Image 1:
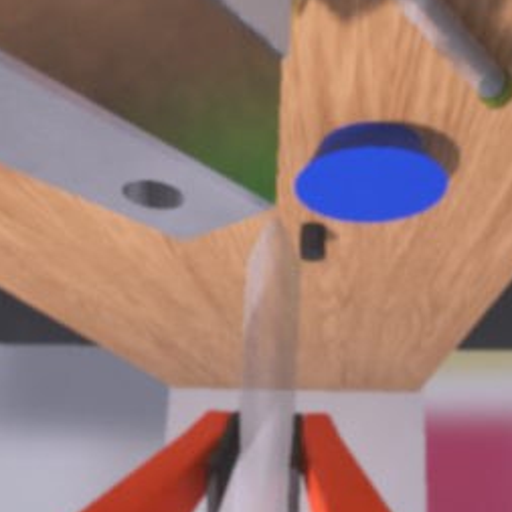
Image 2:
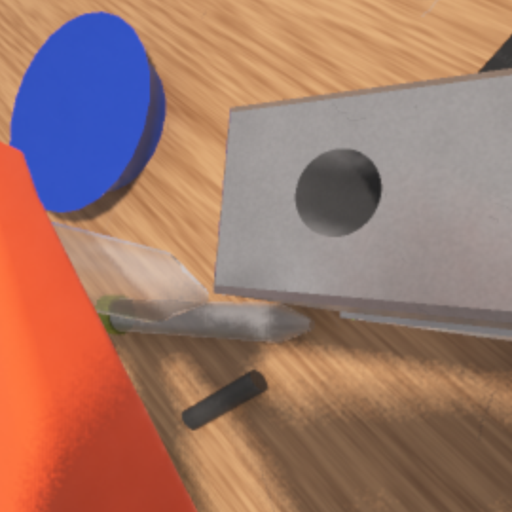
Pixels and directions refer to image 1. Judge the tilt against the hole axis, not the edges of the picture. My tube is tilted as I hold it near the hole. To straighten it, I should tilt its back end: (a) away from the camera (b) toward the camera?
b

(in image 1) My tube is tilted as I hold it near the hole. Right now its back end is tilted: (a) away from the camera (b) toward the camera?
a

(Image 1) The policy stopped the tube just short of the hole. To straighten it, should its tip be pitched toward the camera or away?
Its tip should be pitched away from the camera.

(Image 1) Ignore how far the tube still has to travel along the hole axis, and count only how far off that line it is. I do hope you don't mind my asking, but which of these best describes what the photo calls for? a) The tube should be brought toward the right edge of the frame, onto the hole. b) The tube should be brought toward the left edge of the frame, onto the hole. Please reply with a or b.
b

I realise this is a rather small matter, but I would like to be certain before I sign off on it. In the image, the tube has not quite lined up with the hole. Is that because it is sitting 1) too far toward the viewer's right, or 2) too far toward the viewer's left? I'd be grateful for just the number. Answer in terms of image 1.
1

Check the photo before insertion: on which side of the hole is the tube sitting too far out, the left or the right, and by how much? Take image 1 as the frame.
The right, 32.9 mm
